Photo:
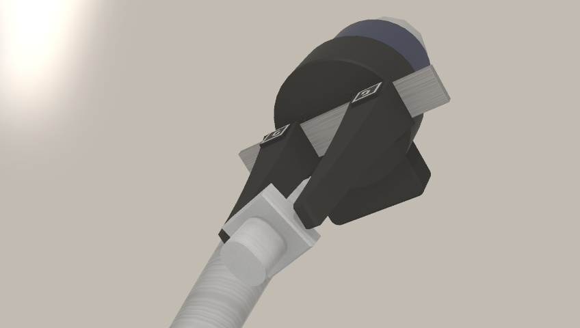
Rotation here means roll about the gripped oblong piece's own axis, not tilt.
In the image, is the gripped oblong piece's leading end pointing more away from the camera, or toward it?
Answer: Toward
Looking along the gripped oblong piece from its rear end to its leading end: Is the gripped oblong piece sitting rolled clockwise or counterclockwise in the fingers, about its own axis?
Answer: Clockwise
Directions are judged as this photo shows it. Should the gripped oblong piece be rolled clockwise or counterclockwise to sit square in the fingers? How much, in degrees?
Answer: Clockwise, 16 deg
